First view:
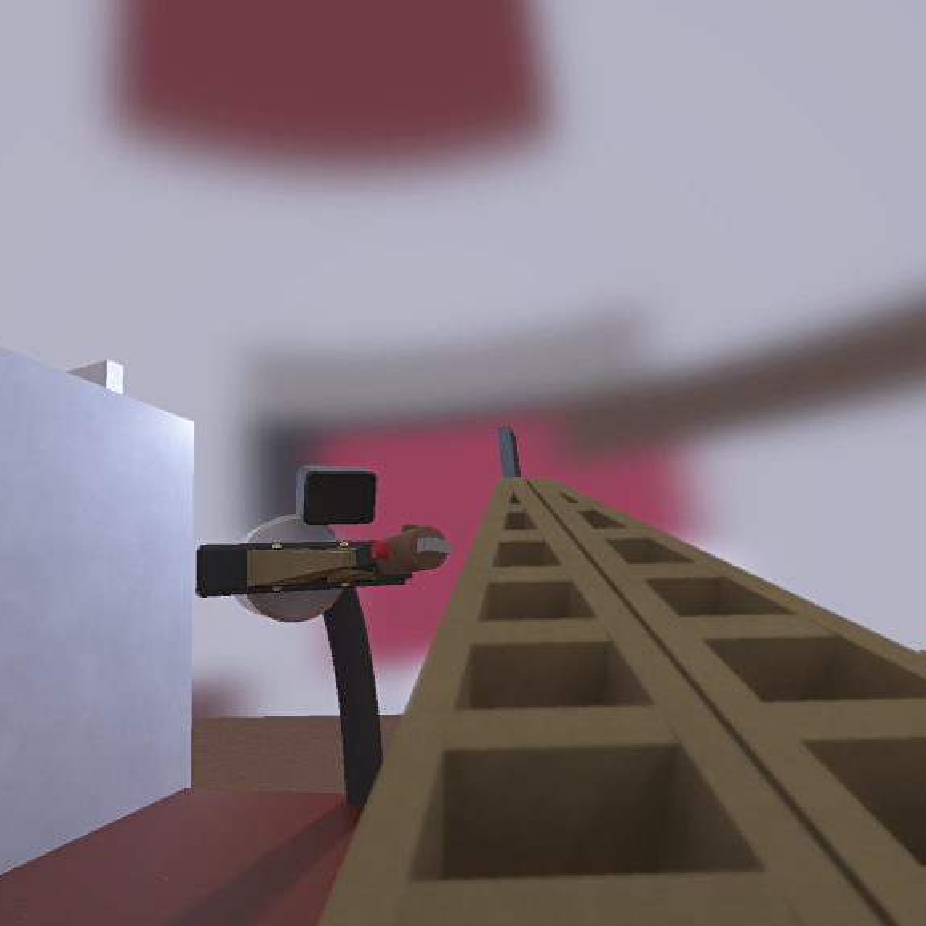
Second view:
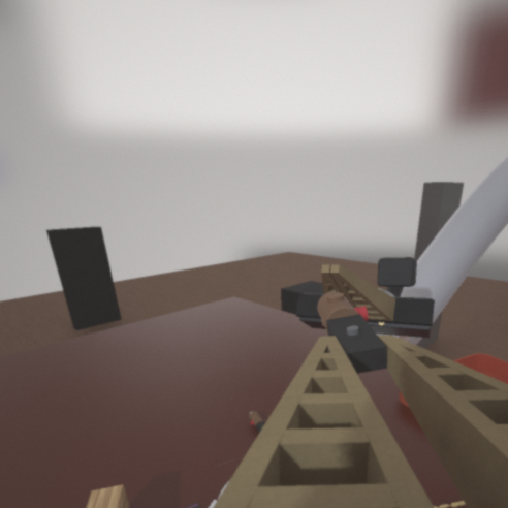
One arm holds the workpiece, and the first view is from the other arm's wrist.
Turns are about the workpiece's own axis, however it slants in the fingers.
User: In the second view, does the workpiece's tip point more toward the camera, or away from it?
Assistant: Away

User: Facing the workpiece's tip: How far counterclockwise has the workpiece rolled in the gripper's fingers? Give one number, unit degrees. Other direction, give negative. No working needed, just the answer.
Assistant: -9

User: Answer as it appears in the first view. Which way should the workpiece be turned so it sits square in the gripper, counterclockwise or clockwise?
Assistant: Counterclockwise

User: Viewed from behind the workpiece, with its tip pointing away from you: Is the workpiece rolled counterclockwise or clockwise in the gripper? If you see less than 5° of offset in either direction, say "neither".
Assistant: Counterclockwise

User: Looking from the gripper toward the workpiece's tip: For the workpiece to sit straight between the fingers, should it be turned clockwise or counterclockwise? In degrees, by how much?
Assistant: 9° clockwise
